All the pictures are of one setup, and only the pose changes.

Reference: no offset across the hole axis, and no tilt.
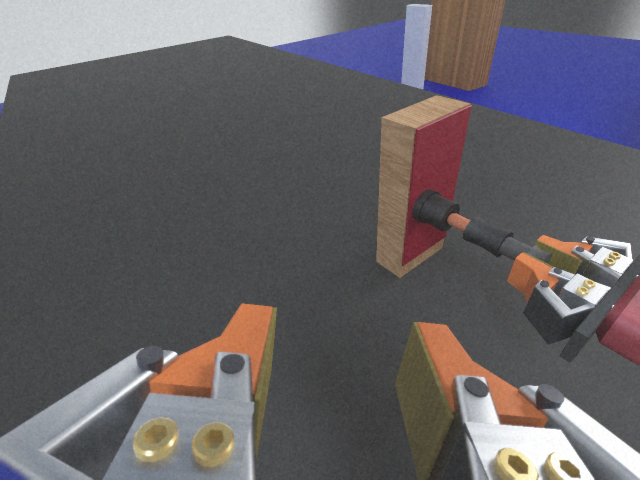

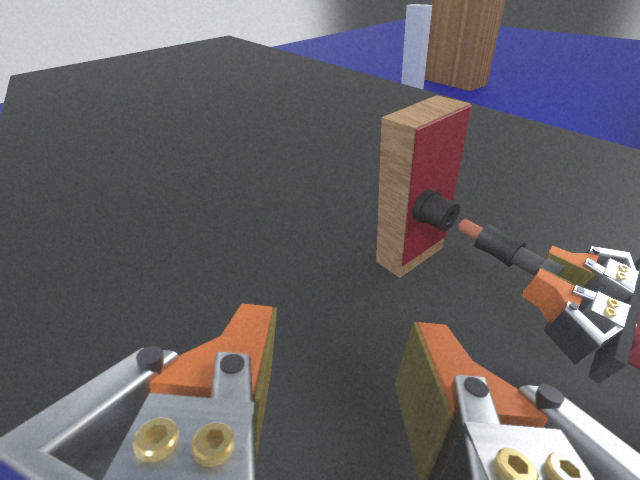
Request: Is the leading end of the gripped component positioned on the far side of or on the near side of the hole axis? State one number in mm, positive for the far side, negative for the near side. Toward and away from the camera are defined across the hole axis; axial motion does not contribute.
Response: 1.8
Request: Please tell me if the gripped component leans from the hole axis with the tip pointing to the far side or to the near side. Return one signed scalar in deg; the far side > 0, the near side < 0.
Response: -3
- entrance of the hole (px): (450, 217)
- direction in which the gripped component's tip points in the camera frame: [-0.62, -0.51, 0.60]

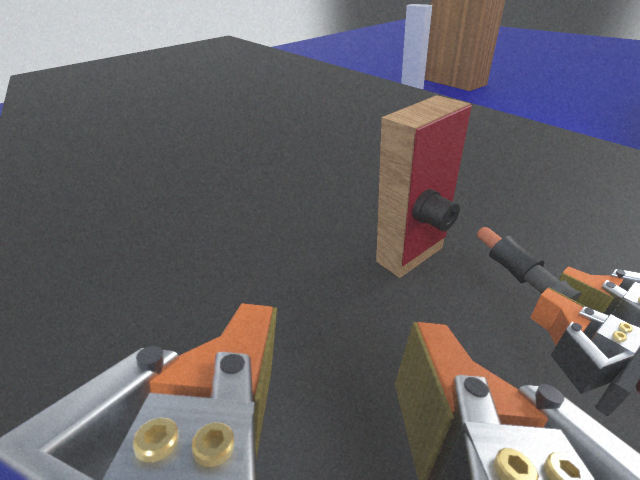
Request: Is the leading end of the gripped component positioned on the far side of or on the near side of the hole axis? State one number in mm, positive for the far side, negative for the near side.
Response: 1.4
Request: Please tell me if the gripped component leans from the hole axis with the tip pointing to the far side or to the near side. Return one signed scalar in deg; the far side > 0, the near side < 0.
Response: 6
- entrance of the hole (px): (450, 217)
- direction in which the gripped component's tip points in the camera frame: [-0.44, -0.62, 0.65]

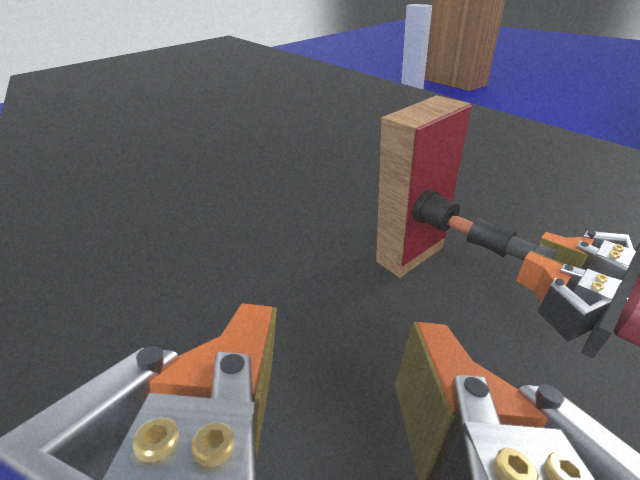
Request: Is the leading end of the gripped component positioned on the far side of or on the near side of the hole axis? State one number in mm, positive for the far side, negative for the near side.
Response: -0.1
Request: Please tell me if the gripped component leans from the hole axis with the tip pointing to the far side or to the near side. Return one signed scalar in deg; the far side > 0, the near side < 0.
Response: -5
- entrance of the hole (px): (450, 217)
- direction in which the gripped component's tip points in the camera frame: [-0.70, -0.41, 0.58]

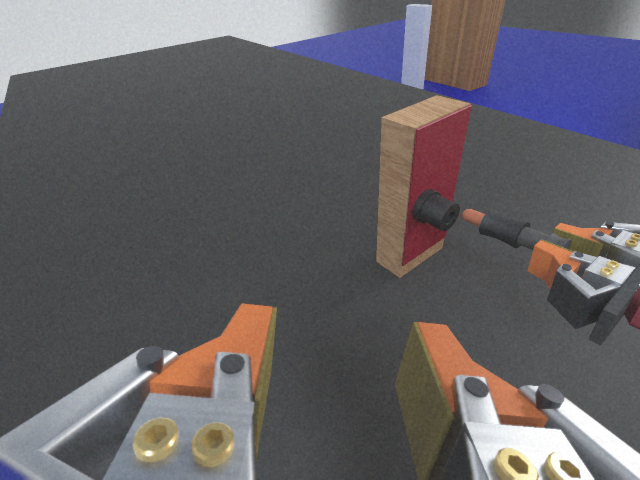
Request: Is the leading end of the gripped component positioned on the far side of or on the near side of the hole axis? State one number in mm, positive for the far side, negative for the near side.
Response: 9.2
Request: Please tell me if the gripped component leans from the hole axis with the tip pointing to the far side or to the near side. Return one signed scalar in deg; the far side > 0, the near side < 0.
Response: 3
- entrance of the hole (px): (450, 217)
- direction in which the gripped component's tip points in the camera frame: [-0.61, -0.39, 0.69]

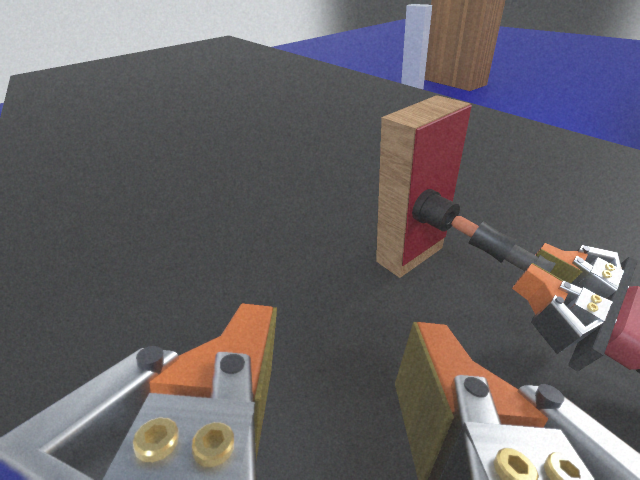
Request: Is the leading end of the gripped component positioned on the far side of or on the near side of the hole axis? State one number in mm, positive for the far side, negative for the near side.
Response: 0.0
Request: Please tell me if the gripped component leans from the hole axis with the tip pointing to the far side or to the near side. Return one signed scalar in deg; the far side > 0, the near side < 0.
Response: -15
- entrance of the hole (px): (450, 217)
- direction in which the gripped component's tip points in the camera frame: [-0.73, -0.54, 0.42]

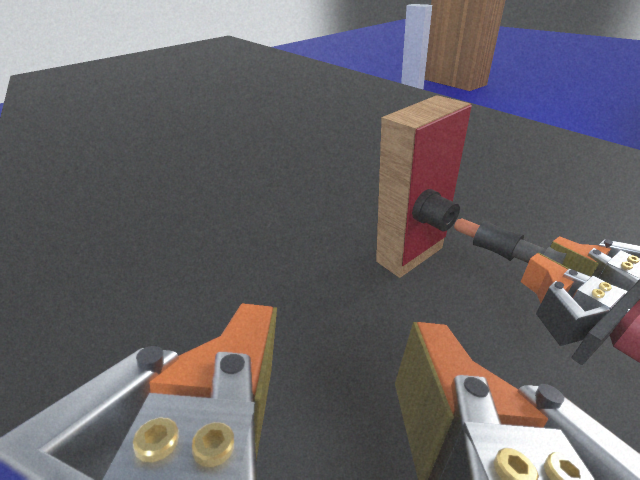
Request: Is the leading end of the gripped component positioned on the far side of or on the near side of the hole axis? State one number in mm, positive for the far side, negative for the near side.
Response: -1.1
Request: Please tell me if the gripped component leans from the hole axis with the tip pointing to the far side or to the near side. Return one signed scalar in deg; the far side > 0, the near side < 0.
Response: -5
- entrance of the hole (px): (450, 217)
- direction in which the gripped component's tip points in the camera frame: [-0.70, -0.41, 0.59]
